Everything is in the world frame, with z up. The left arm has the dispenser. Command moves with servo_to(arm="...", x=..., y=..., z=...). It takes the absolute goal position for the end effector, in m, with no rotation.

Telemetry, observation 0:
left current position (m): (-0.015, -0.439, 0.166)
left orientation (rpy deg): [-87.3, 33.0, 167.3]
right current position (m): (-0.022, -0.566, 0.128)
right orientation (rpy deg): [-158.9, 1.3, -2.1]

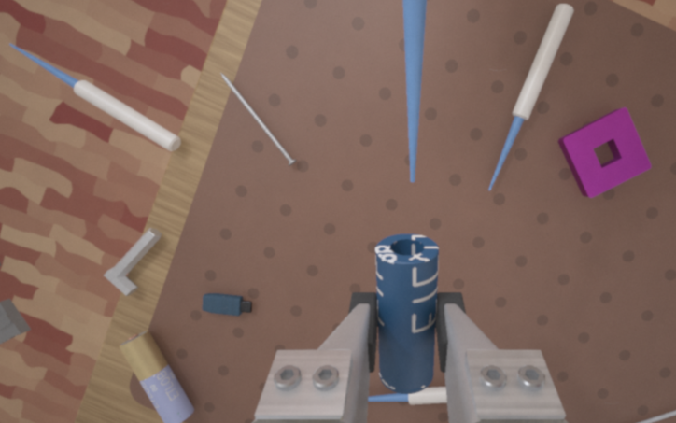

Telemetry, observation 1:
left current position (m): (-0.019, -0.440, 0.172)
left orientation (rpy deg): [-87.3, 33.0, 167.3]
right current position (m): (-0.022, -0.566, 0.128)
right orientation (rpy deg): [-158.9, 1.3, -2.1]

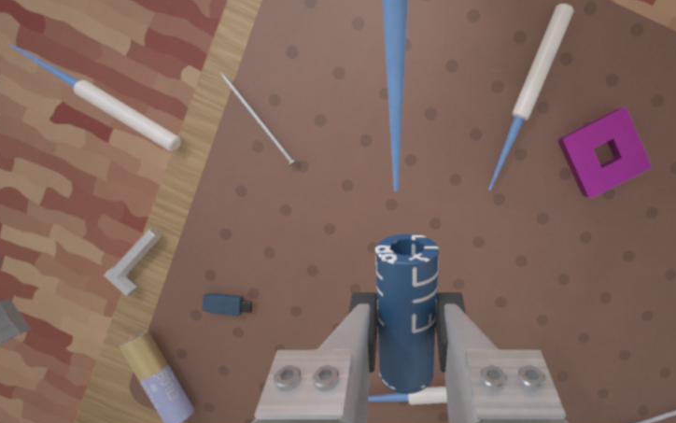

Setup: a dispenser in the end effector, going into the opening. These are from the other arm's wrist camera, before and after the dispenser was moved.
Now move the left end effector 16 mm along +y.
servo_to(arm="left", x=-0.019, y=-0.424, z=0.172)
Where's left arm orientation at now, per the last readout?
[-87.3, 33.0, 167.3]
